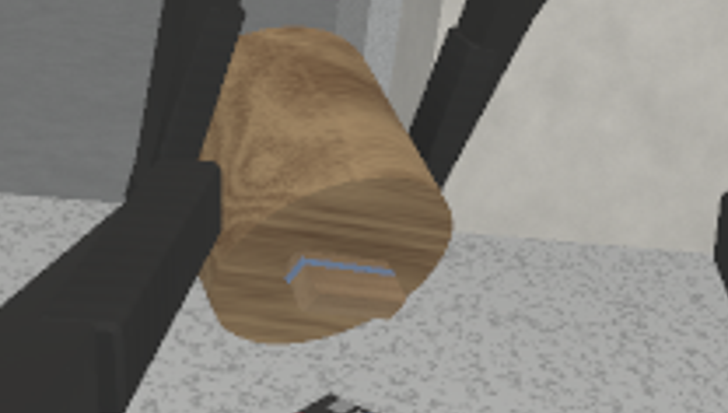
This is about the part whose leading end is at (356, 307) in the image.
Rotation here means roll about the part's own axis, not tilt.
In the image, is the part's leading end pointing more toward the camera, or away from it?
toward
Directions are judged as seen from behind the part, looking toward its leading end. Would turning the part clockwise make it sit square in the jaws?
yes
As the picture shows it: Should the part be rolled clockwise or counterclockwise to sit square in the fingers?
counterclockwise
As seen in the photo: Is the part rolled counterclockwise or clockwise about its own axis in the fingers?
clockwise
